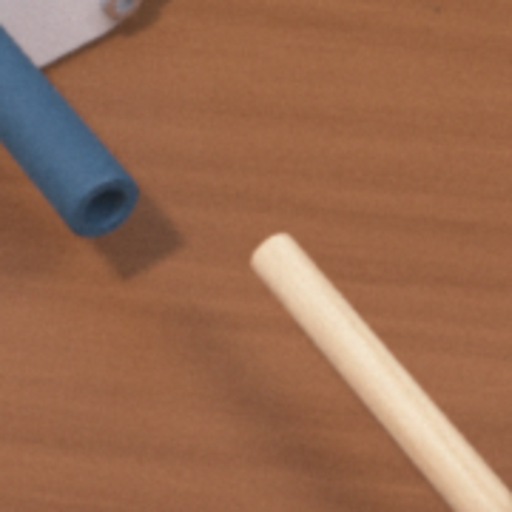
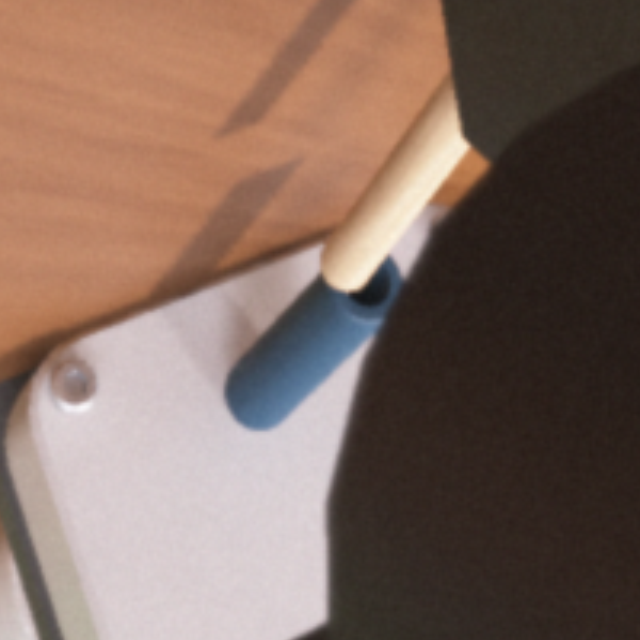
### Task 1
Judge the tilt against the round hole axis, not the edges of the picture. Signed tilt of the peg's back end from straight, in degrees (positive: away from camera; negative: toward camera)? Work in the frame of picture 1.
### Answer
+4°

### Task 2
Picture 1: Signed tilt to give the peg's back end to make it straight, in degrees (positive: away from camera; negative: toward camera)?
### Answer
-4°

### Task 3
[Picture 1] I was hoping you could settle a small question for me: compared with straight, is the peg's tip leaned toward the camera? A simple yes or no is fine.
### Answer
Yes

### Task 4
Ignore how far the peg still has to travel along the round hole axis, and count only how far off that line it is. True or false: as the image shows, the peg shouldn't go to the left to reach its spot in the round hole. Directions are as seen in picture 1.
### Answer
False
